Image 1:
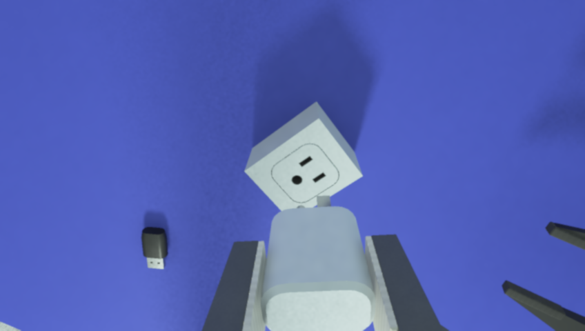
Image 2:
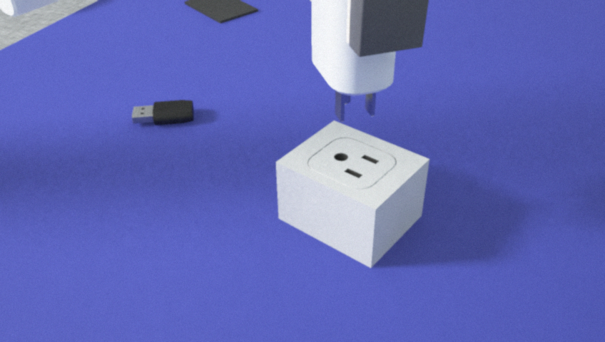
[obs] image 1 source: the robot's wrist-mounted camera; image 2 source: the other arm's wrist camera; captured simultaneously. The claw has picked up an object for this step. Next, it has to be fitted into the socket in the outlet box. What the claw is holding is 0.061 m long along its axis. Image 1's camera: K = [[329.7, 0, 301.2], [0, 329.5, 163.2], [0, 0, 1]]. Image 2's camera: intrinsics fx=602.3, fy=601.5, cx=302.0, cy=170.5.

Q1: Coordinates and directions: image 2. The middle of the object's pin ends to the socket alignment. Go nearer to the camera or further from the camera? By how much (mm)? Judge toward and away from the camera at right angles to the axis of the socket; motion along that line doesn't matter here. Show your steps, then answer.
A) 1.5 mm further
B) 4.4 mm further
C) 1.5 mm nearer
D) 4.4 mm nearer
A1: Image 2: tip at (349, 109), socket at (352, 161)
Image 1: tip at (312, 208), socket at (305, 174)
Let g be the gap along the axis, d the offset away from image 2's camera, and s the offset to the right in image 2
s ≈ -1.8 mm
In image 2 it looks 21.1 mm out along the axis: 0.81 g + 0.59 d = 21.1
In image 1 it looks 3.5 mm across the axis (right is positive): -0.94 d + 0.35 s = 3.5
Solving: g = 29.2 mm, d = -4.4 mm
Answer: B
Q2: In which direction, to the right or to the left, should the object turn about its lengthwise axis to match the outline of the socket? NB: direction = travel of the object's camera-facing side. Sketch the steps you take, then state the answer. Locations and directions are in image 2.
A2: Across its tip, its midline runs from (333, 112) to (366, 106)
Matched to the socket, that would run from (339, 116) to (360, 101)
So it's rolled about 34° to the left
Answer: Right
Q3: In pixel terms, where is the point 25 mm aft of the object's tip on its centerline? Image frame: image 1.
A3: (314, 241)
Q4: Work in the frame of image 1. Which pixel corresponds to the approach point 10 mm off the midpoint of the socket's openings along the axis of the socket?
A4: (305, 183)
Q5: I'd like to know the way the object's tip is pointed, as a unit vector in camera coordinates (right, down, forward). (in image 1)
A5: [0.00, -0.44, 0.90]
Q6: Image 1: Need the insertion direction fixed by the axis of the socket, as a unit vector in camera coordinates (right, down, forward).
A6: [0.00, -0.44, 0.90]
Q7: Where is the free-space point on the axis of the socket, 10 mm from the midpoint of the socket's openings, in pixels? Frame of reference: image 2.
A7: (352, 142)
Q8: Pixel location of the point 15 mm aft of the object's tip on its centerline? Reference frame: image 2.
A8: (351, 75)
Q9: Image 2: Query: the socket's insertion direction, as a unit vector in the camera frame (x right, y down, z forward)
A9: [0.01, 0.80, 0.60]
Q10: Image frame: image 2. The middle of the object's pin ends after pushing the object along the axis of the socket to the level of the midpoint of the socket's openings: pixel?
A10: (347, 167)
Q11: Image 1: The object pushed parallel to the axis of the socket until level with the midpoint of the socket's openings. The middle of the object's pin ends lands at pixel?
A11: (311, 179)
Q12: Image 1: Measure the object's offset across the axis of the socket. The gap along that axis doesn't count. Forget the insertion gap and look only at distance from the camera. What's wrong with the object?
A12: Too far from the camera.
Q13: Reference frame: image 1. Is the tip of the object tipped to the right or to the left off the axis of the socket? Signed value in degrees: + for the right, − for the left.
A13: 0
